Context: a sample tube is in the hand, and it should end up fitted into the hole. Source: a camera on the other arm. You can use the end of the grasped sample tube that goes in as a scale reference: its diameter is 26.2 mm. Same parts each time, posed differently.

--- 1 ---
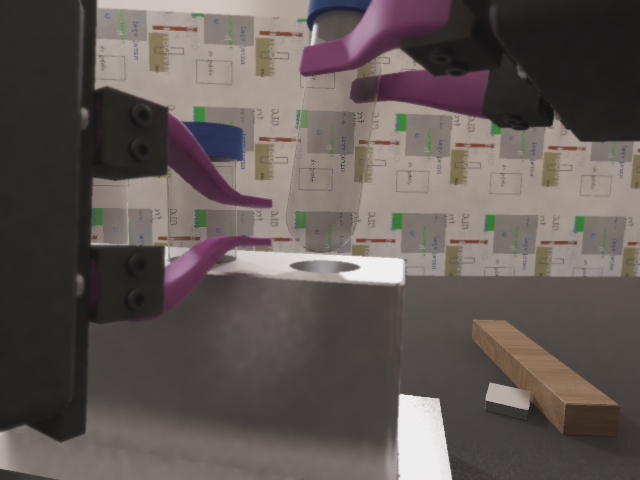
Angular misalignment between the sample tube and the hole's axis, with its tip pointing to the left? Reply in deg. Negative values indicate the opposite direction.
+8
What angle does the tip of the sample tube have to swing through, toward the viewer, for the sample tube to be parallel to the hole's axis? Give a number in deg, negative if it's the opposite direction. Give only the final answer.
-3
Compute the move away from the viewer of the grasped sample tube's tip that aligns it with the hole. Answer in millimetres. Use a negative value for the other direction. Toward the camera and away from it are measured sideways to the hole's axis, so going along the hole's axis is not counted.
+3

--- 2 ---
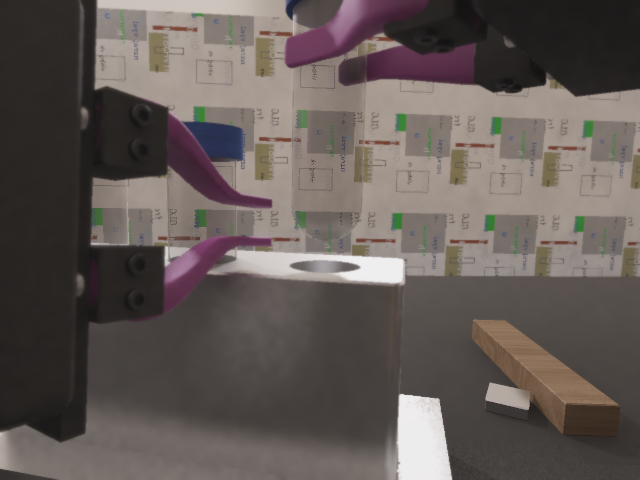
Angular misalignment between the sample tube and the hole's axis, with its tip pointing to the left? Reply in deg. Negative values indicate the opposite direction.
0
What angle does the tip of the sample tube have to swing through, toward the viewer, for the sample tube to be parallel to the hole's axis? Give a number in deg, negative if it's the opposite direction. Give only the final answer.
0
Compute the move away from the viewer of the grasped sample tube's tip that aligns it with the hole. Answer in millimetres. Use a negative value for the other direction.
0

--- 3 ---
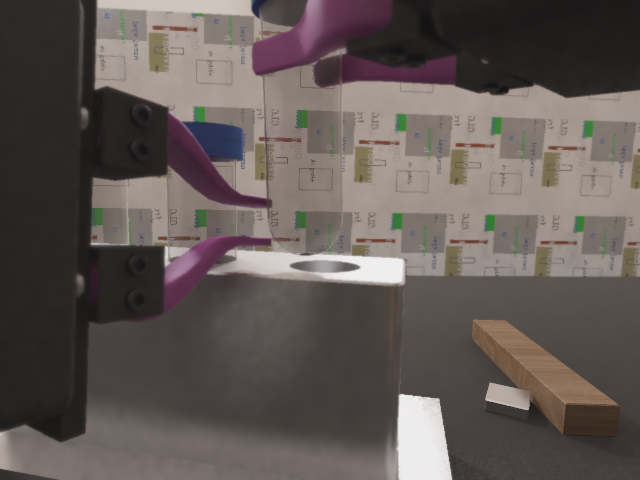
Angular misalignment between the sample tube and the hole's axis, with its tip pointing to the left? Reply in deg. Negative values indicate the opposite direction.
-2
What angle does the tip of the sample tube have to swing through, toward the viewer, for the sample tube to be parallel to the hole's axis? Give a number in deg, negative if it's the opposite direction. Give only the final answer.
+3
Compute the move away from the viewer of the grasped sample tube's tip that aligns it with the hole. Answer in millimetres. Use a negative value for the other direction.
+7

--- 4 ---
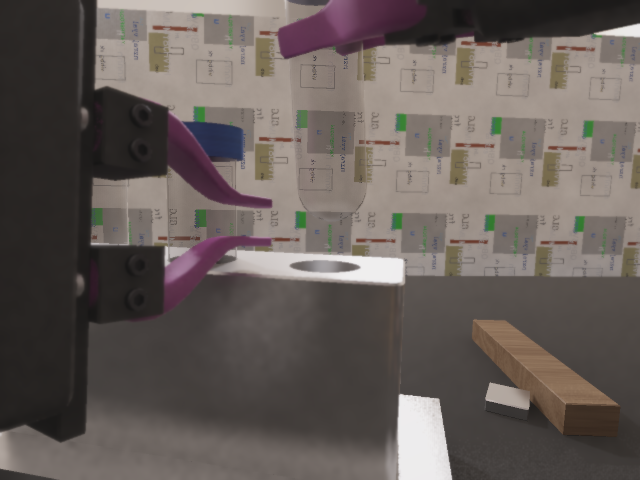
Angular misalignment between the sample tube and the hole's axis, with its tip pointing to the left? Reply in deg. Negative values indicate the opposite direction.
-4
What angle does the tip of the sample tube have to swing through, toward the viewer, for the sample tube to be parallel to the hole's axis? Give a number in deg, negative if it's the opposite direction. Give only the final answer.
+4
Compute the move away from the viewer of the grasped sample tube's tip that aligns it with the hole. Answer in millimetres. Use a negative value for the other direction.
-4

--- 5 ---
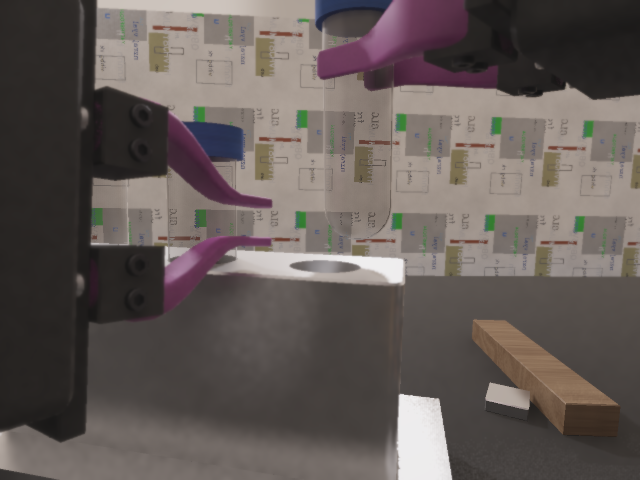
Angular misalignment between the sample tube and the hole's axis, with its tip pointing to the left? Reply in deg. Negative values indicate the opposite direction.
-2
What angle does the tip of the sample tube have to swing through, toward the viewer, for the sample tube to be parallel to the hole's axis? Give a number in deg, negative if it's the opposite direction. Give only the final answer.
+3
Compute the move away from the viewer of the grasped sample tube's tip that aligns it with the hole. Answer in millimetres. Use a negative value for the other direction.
-12

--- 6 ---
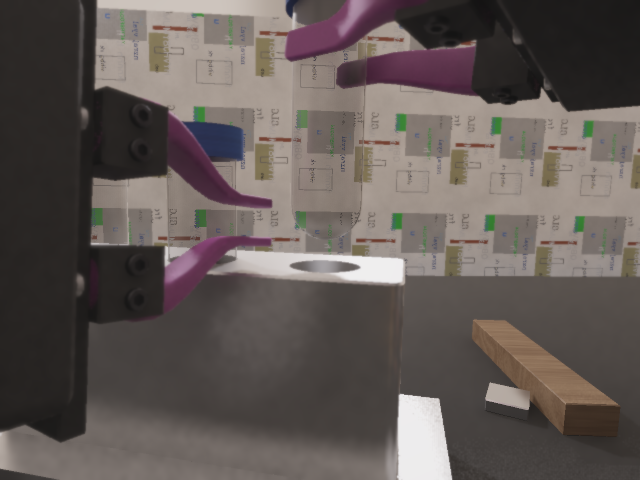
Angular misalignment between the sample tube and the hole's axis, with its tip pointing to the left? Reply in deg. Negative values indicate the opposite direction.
0
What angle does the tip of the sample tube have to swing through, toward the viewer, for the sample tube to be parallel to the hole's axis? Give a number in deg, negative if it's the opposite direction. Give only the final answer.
0
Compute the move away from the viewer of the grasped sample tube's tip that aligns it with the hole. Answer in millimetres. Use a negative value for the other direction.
0

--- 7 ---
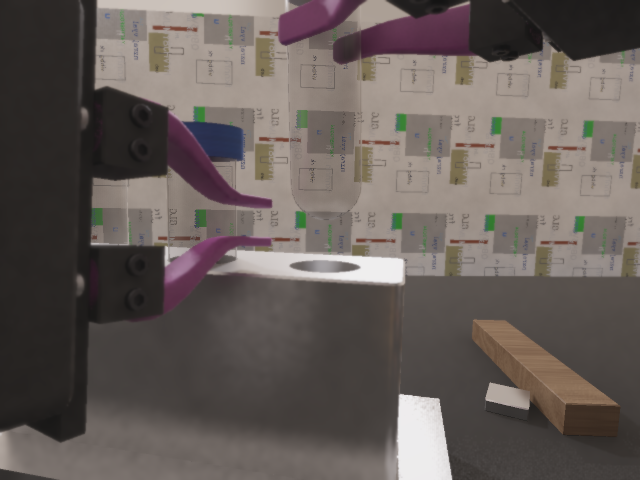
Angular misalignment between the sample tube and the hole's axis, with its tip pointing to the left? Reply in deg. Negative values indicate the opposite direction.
-2
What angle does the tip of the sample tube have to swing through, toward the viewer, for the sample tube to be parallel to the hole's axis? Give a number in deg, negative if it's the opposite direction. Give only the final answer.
0
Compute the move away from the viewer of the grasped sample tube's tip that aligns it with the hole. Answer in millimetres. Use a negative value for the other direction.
0

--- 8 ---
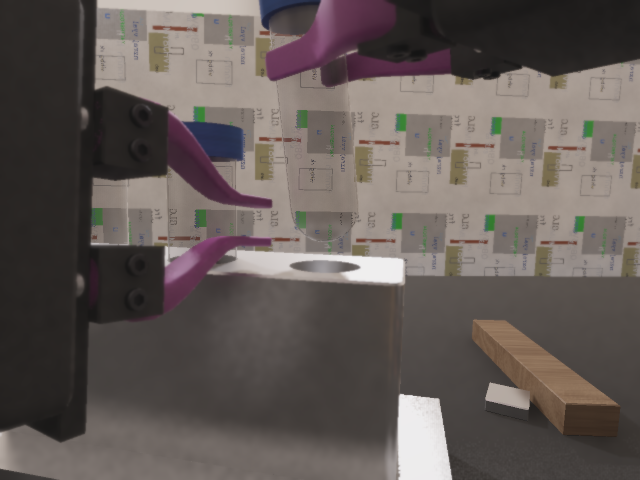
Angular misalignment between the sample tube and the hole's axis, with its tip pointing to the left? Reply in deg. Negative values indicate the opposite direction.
-7
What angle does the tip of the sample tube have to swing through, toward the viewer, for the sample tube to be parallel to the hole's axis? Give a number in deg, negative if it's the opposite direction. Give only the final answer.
+3
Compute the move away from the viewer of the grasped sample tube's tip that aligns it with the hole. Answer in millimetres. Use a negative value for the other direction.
-7
